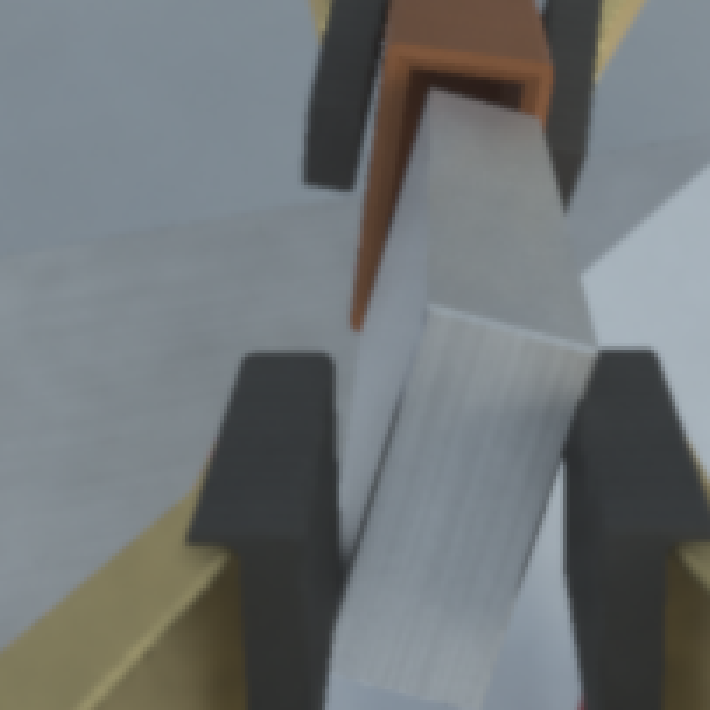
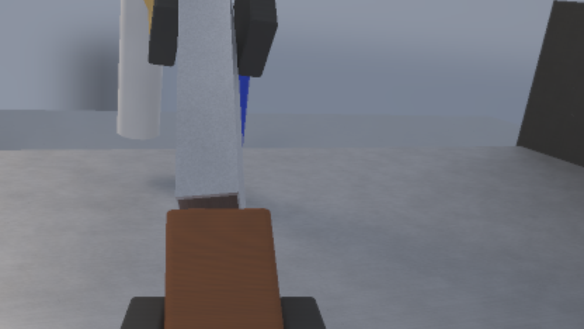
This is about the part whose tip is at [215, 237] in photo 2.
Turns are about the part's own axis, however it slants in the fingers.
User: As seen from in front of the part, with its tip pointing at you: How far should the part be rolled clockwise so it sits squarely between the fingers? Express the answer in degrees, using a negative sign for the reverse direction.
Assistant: 16.6
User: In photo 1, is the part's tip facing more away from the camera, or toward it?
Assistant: Away
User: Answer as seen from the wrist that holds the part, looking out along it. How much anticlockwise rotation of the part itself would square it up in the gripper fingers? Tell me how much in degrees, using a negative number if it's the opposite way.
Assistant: 16.6
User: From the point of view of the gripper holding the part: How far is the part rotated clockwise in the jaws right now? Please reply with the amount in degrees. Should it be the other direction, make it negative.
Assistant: 16.6
